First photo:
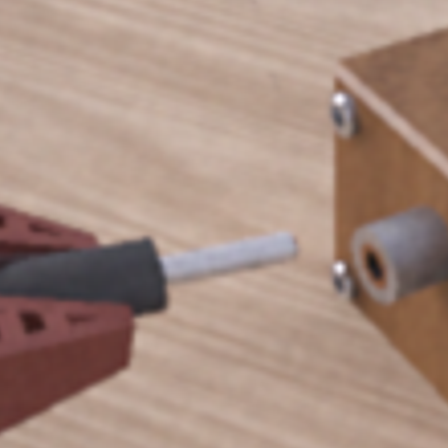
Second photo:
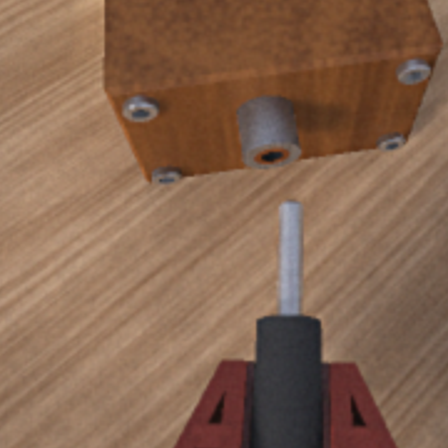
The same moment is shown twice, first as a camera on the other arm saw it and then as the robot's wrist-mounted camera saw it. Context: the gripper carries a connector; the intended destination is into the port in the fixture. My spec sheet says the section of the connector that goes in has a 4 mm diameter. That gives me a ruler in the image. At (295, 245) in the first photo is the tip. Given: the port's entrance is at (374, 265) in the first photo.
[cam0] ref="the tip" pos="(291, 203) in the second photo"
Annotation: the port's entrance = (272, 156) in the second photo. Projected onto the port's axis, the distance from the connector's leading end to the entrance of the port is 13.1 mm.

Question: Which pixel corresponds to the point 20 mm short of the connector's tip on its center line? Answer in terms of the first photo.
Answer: (141, 277)

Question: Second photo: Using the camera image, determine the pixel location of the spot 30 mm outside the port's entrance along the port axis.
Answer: (298, 327)

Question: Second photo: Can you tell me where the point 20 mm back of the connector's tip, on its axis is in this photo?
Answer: (288, 337)

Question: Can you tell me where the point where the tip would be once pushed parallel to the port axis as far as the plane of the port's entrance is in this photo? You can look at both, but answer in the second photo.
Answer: (279, 131)

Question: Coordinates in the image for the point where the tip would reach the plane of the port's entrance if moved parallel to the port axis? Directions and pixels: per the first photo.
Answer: (381, 214)

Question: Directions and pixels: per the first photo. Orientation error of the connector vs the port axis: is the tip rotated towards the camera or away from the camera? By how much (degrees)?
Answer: Towards, 7 deg

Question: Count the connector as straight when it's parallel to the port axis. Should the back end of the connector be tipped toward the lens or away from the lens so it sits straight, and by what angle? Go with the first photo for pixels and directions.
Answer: Toward the lens, 7°

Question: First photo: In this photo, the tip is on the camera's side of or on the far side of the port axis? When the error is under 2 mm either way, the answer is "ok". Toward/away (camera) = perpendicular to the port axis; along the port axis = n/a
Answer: Camera's side

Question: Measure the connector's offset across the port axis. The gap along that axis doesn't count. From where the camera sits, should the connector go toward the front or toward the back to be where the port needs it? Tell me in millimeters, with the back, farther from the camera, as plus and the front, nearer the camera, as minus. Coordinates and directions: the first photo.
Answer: +7.7 mm

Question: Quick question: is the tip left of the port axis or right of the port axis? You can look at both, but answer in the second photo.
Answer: Right

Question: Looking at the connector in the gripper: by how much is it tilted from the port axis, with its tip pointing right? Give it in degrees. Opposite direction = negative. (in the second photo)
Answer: 10

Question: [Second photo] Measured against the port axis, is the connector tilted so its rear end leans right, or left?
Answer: Left
